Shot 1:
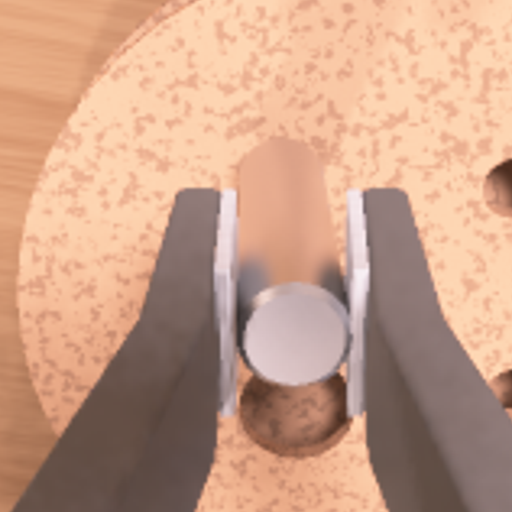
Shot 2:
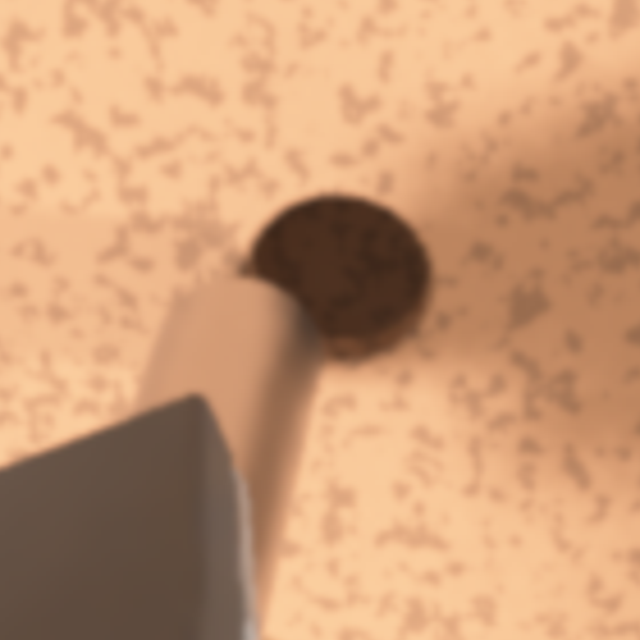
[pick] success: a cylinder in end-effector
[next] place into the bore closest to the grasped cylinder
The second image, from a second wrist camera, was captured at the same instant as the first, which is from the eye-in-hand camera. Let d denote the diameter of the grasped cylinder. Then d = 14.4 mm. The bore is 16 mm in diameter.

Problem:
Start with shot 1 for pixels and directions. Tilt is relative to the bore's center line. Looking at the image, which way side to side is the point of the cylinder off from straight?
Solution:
Left
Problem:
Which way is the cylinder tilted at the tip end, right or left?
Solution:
Left
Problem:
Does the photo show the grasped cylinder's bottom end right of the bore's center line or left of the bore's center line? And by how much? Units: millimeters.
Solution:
0 mm
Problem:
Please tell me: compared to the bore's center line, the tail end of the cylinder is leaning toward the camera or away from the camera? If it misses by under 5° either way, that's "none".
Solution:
none
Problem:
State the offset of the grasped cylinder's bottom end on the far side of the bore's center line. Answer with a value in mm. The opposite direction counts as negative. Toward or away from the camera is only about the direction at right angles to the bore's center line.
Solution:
-8
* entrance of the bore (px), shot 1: [280, 204]
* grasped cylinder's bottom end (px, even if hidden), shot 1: [281, 176]
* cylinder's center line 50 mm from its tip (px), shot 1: [291, 294]
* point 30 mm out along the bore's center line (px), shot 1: [278, 269]
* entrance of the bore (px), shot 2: [337, 281]
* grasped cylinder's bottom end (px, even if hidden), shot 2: [240, 351]
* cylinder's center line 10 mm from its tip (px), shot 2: [224, 406]
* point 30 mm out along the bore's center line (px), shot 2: [305, 460]
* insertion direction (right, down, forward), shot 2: [0.15, -0.59, 0.79]
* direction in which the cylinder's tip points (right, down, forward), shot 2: [0.17, -0.57, 0.81]
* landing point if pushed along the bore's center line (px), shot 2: [251, 305]
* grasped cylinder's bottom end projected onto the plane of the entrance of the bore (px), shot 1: [281, 161]
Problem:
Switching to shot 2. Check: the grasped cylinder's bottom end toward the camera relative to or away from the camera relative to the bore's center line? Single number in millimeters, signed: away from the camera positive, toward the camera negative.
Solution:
4
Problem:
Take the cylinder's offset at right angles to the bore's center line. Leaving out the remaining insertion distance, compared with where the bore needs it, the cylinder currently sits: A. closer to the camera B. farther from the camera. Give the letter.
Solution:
B
